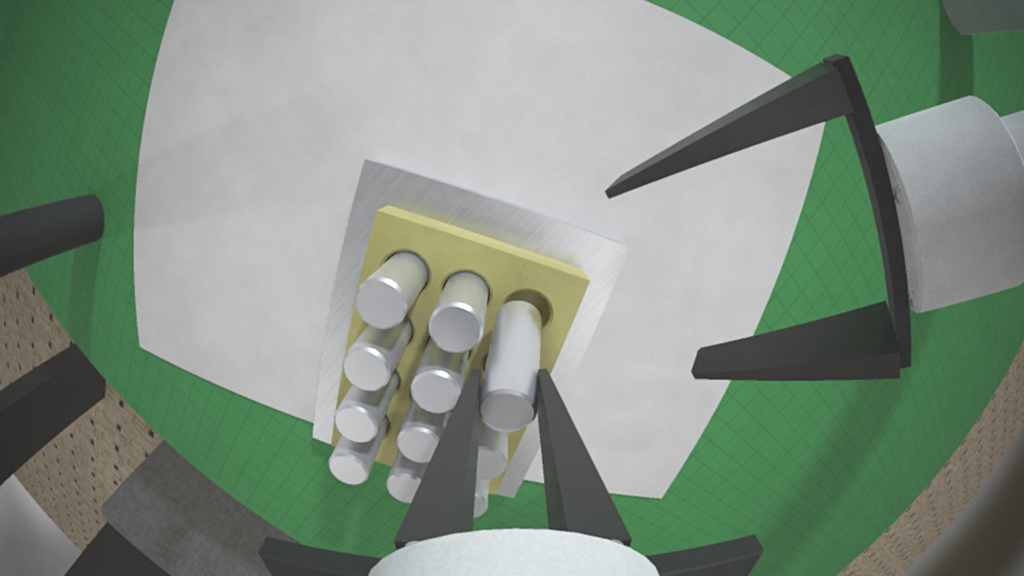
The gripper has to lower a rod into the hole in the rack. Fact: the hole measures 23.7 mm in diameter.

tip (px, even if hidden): (518, 318)
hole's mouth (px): (526, 314)
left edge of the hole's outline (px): (502, 317)
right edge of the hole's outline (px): (550, 311)
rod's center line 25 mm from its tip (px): (514, 352)
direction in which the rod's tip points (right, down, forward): [0.08, -0.49, 0.87]
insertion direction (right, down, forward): [-0.01, -0.30, 0.95]
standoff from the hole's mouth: 6.9 mm
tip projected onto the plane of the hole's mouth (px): (518, 313)
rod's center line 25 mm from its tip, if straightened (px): (520, 341)
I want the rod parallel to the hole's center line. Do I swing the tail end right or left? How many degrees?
7° right
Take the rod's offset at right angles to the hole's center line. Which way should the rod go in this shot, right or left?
It should go right.
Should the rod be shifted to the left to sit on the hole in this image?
No
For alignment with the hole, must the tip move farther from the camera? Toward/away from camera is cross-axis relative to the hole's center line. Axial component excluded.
yes
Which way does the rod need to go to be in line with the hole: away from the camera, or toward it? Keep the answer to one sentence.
It needs to go away from the camera.
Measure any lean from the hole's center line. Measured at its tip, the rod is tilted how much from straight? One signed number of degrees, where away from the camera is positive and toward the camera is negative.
-12°
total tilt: 14°
